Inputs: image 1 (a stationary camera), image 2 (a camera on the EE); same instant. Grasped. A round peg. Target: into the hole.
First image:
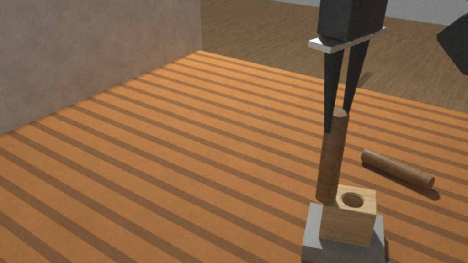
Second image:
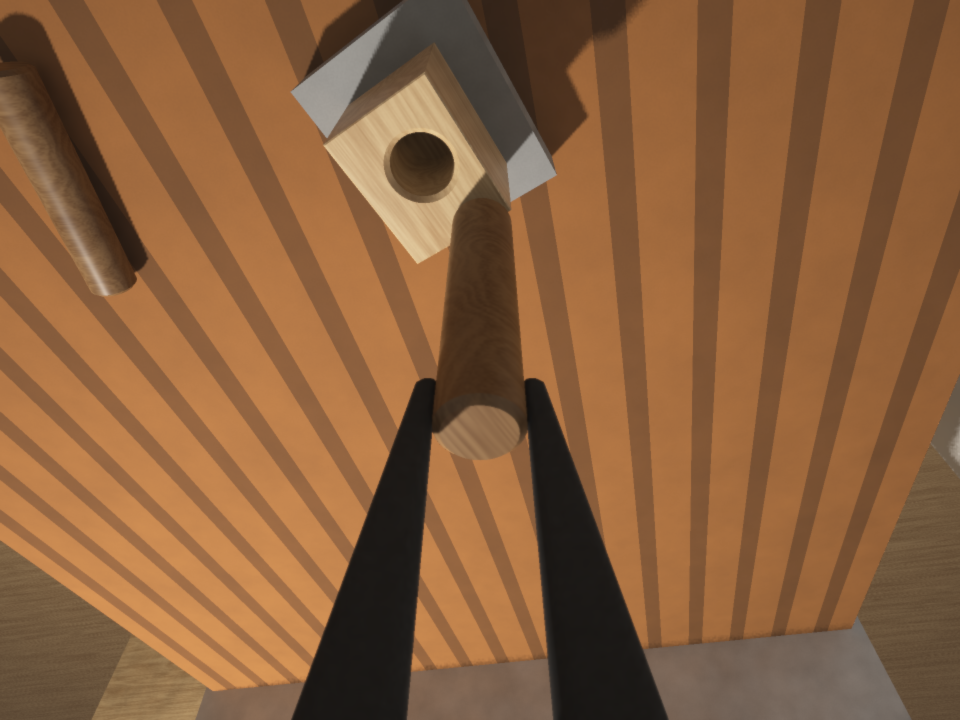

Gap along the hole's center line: 0.2 mm
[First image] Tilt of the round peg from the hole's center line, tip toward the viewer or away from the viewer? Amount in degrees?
0 degrees
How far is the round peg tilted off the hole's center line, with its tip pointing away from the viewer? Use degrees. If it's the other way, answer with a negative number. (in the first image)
0
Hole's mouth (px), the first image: (353, 199)
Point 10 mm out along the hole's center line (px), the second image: (419, 177)
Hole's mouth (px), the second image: (421, 167)
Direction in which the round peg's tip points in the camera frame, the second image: [0.01, -0.64, 0.77]
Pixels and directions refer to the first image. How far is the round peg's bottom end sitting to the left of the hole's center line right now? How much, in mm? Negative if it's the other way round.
30.4
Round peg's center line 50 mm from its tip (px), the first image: (330, 162)
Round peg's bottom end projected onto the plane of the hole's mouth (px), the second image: (482, 223)
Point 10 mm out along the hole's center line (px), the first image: (354, 192)
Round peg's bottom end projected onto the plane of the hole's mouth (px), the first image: (325, 198)
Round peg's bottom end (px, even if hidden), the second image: (482, 223)
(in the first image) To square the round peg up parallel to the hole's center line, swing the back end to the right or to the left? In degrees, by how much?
0 degrees
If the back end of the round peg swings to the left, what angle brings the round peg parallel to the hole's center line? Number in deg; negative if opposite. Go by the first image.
0
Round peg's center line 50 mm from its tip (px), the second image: (481, 294)
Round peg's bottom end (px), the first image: (325, 198)
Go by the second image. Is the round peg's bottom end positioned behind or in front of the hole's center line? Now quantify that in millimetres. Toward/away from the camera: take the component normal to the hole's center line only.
Behind, 19.7 mm
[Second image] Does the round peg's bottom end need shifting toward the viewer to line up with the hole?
Yes
